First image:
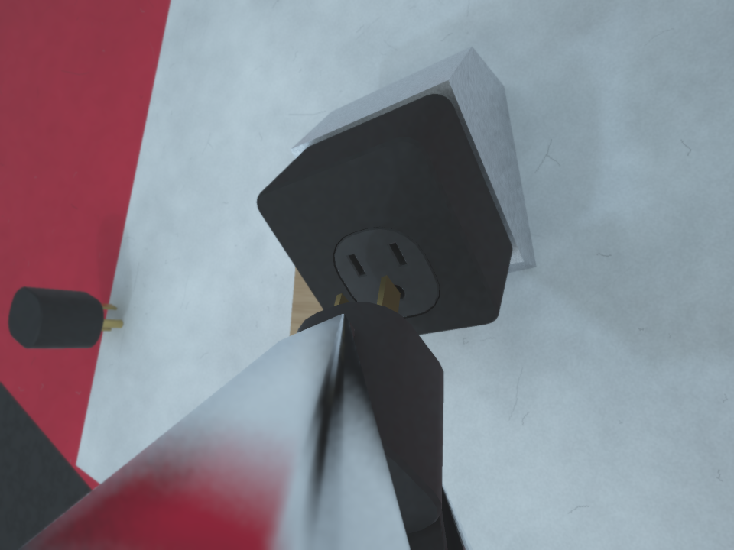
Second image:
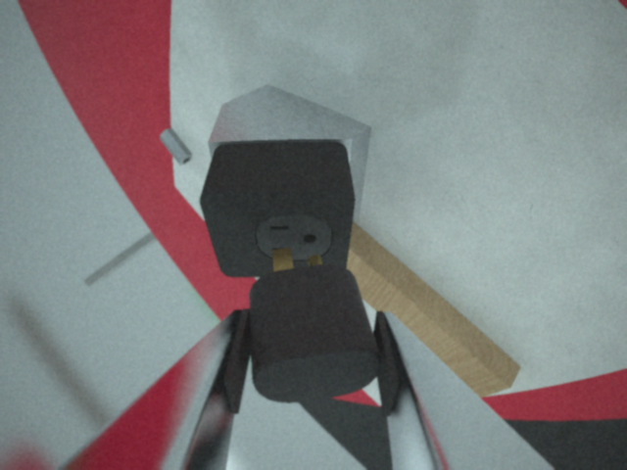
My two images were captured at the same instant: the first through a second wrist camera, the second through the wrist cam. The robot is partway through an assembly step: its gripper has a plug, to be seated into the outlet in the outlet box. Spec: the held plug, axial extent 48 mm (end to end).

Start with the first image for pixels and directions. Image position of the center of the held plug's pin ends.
(379, 307)

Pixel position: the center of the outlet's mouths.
(385, 276)

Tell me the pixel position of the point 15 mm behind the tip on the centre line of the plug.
(372, 353)

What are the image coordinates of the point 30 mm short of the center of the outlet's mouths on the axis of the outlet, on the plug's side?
(343, 356)

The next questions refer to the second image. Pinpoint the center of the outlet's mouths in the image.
(294, 239)

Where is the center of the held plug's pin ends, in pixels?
(297, 261)

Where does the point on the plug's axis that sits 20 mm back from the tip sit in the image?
(304, 303)

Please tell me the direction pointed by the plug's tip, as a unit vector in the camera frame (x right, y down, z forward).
[-0.14, -0.61, 0.78]

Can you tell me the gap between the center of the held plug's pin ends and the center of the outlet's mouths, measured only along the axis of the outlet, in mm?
12

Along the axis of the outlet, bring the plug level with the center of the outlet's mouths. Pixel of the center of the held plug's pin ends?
(297, 236)

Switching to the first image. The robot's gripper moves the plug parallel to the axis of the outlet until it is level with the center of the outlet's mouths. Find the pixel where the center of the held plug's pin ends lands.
(393, 279)

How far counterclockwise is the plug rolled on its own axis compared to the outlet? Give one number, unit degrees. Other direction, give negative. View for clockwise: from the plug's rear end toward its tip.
3

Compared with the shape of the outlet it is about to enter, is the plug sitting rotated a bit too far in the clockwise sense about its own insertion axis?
No

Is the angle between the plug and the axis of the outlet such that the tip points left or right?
Left

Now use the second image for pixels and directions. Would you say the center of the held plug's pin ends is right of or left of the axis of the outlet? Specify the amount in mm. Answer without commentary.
1 mm right

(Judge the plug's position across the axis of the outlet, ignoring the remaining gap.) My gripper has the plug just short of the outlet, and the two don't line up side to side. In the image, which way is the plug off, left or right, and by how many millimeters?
Right, 1 mm
